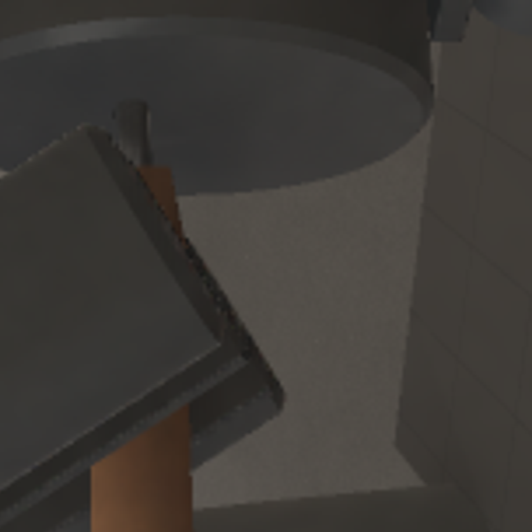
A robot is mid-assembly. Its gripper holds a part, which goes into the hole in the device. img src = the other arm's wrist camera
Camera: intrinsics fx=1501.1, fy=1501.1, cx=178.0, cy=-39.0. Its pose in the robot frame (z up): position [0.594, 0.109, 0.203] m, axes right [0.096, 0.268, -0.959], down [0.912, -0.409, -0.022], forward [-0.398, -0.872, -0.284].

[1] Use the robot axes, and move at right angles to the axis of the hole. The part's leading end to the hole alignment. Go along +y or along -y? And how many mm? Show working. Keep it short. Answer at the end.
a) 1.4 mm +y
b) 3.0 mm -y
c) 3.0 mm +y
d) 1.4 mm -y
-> Move right ≈ 0.0 mm, along [0.10, 0.24, -0.97]
Move farther from the camera ≈ 3.1 mm, along [0.02, -0.97, -0.24]
y: 0.0 × 0.24 + 3.1 × -0.97 = -3.0 mm
Answer: b
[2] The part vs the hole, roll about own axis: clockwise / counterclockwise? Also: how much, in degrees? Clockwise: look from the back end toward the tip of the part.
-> 3 degrees counterclockwise
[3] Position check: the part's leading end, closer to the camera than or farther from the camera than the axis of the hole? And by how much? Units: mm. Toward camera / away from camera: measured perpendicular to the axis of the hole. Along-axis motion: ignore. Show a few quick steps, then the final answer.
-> Tip at (133, 107), hole at (132, 117)
Gap along the axis ≈ 0.3 mm
Pushed straight in, it lands at (133, 103)
Its miss has a component of 14.1 px closer to the camera
Scale that way ≈ 4.46 px/mm
Offset = 14.1 / 4.46 = 3.2 mm
Answer: 3.2 mm closer
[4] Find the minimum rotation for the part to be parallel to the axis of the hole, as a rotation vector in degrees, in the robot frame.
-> [0, -3, 3]
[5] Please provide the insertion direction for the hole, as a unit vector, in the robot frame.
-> [-0.99, 0.00, -0.10]
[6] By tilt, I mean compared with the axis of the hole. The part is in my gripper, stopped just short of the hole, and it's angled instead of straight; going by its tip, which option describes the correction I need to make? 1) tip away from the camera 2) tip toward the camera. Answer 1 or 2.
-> 1
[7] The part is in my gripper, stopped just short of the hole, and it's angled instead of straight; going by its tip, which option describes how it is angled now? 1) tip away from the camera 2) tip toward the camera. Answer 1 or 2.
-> 2
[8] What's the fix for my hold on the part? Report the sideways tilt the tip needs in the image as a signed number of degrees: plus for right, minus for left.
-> 2°
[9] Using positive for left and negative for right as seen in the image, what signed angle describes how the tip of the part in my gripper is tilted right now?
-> 2°
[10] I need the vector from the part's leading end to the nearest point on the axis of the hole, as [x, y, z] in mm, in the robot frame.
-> [0.1, -3.1, -0.7]
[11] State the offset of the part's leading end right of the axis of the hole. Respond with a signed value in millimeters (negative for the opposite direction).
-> 0.0
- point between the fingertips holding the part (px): (204, 274)
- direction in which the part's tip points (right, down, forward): [-0.03, -0.93, 0.36]
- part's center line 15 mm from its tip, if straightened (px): (130, 311)
